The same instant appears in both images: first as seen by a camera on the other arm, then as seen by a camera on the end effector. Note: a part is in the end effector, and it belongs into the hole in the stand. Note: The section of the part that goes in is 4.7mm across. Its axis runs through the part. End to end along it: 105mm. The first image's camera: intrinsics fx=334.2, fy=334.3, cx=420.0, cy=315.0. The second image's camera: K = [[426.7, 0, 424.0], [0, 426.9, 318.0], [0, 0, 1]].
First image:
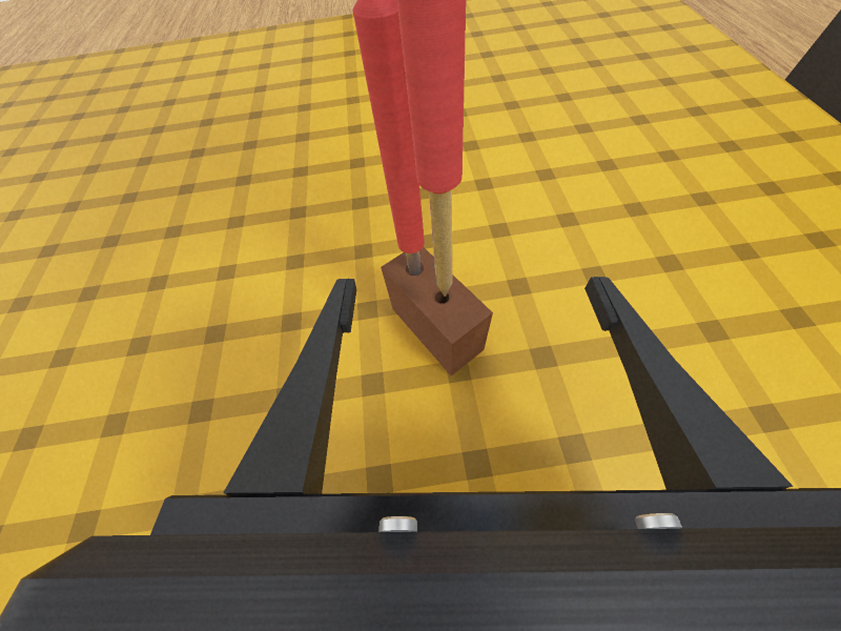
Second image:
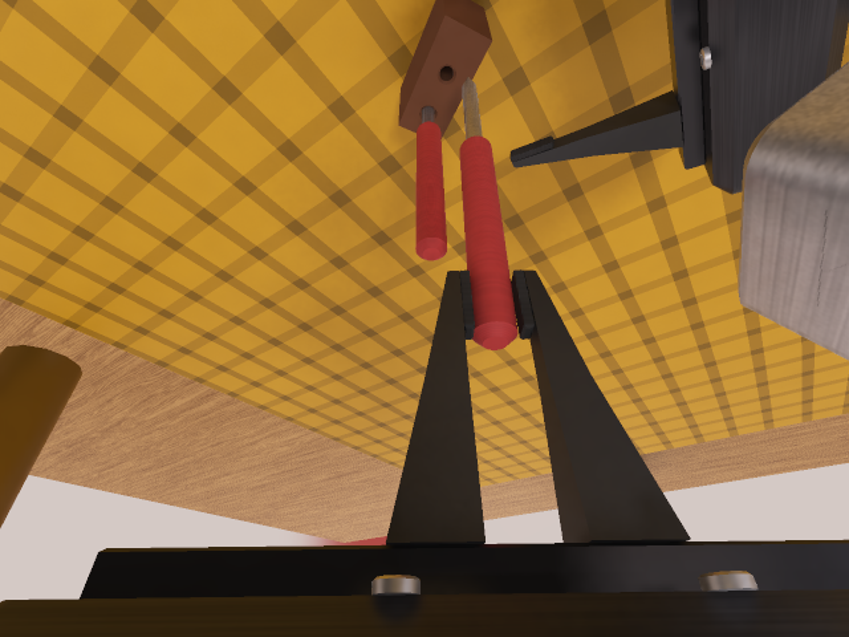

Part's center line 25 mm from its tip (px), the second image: (472, 118)
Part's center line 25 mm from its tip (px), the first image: (442, 237)
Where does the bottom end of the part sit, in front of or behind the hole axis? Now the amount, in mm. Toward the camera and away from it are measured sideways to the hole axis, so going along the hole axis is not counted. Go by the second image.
3.0 mm in front
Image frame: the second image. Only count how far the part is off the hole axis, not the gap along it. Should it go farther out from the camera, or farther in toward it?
Farther out from the camera, 3.0 mm.
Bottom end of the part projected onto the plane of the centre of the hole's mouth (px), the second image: (465, 61)
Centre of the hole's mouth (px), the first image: (442, 296)
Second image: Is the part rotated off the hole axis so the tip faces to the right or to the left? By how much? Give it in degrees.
1.2° right
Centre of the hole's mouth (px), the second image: (446, 74)
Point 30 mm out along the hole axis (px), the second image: (450, 117)
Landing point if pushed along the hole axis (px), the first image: (445, 315)
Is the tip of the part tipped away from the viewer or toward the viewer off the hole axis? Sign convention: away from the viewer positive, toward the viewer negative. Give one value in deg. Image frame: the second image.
-1.5
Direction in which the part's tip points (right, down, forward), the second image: [0.01, -0.81, 0.58]
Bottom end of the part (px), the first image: (444, 295)
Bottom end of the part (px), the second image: (468, 77)
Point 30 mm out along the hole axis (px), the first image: (440, 236)
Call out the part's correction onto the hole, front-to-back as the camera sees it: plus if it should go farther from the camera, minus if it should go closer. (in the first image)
+7.7 mm
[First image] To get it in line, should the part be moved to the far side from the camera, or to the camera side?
To the far side from the camera, 7.7 mm.
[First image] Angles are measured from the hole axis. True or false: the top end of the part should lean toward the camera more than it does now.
True
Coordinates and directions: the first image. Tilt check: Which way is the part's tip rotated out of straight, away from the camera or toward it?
The tip is rotated 1.6° toward the camera.
